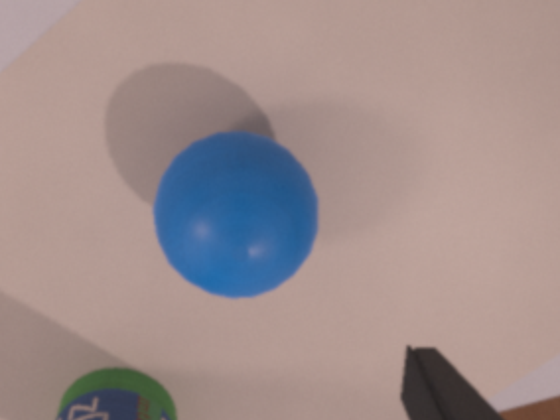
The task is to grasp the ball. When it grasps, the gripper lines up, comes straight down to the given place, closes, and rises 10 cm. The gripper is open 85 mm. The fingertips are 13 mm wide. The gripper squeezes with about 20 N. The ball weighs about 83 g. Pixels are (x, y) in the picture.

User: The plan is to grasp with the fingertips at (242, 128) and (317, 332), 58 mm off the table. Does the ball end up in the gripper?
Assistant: No.
